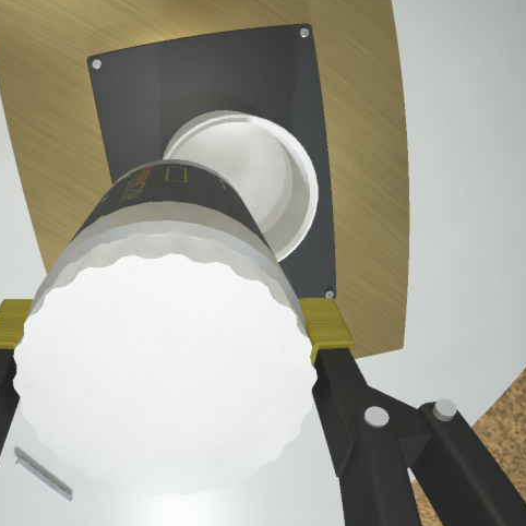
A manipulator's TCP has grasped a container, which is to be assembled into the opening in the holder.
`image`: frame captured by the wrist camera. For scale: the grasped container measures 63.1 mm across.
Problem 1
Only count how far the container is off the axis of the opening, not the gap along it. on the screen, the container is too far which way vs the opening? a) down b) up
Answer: a
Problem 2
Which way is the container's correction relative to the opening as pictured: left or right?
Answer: Right
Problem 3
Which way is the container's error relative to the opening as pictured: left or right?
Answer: Left
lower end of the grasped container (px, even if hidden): (172, 236)
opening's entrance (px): (238, 197)
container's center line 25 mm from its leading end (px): (171, 258)
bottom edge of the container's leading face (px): (172, 302)
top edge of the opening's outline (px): (240, 122)
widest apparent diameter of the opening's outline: 149 px
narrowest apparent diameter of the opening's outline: 144 px
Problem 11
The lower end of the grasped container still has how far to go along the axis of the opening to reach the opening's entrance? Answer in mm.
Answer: Can't tell exactly when looking along the axis: probably 7 to 27 mm. A side view would settle it.
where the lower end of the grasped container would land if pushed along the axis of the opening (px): (173, 224)
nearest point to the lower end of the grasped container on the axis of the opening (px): (243, 207)
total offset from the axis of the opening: 30.7 mm
